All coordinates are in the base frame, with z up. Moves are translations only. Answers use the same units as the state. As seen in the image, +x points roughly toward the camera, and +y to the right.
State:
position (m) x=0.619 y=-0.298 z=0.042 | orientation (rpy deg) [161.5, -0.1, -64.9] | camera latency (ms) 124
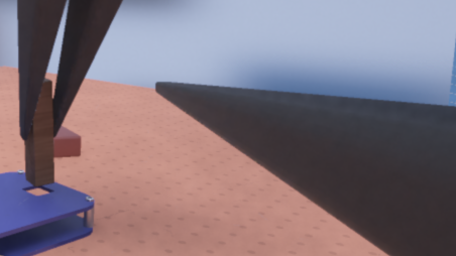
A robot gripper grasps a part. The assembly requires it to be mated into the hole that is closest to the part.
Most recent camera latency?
124 ms
